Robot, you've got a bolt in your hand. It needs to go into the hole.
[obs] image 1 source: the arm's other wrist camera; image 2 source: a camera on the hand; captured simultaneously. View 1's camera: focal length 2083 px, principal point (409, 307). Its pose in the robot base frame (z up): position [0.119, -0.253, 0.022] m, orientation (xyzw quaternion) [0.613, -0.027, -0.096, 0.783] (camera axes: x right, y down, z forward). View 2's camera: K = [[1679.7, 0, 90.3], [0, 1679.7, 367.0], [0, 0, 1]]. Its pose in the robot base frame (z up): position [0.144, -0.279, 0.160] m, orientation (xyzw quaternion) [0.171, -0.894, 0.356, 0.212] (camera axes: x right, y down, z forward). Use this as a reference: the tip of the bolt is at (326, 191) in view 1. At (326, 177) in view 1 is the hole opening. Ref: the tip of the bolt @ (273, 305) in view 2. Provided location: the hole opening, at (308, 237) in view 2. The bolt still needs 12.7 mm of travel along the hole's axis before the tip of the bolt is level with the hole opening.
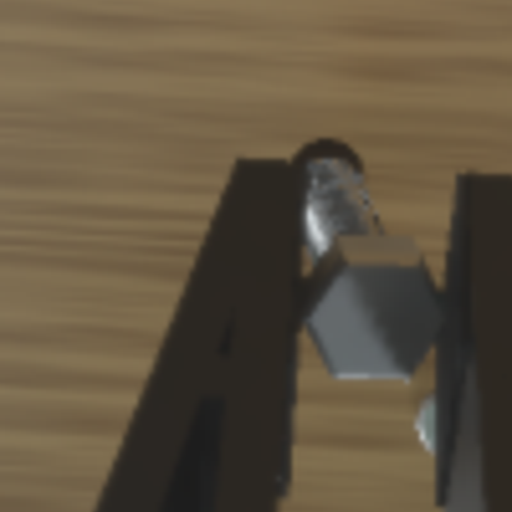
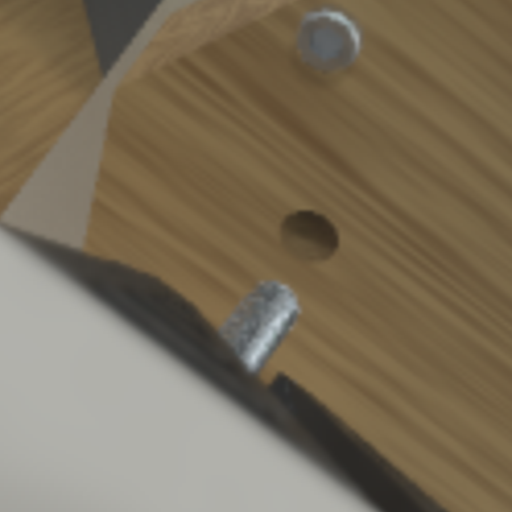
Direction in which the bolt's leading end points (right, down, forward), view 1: [-0.16, -0.37, 0.92]
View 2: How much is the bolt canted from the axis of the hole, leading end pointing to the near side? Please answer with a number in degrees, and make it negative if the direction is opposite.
-8.5
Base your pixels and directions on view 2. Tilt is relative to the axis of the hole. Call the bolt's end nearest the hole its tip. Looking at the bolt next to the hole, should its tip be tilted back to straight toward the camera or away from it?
Its tip should be tilted back toward the camera.
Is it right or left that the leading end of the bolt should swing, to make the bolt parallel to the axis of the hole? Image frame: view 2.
Left
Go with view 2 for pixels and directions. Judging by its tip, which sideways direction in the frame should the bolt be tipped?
Left
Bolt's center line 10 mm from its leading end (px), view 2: (244, 343)
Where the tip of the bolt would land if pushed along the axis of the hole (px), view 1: (326, 162)
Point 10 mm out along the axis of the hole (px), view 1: (326, 200)
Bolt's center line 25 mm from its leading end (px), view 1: (371, 303)
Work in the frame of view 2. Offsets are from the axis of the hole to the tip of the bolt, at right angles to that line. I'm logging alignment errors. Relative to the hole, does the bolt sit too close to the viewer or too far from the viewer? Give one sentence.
It sits too far from the viewer.
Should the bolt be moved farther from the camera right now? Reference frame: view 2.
No
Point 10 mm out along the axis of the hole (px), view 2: (286, 284)
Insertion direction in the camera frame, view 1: [-0.04, -0.25, 0.97]
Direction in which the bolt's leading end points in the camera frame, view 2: [0.38, -0.42, 0.82]
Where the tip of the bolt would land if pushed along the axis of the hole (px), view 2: (302, 244)
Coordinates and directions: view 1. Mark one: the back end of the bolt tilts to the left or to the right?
right
